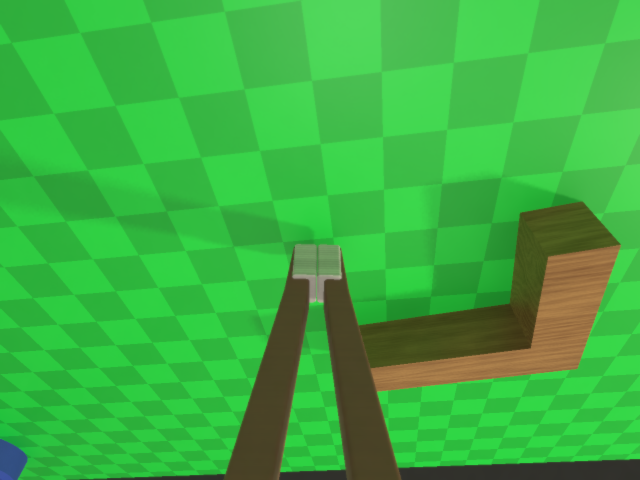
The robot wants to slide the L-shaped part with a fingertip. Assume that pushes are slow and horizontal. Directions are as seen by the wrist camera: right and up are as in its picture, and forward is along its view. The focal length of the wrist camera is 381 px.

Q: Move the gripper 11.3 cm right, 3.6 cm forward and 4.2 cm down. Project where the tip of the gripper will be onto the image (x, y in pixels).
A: (550, 341)

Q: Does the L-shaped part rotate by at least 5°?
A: Yes
